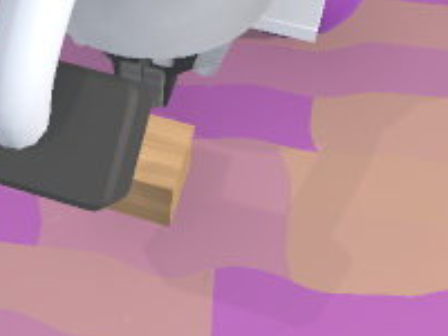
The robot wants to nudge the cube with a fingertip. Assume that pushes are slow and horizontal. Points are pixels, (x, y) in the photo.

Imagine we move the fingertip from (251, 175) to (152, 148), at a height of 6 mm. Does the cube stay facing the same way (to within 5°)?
No

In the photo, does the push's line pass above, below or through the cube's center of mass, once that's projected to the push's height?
Above it

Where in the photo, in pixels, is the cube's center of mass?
(145, 167)

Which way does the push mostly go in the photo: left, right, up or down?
left
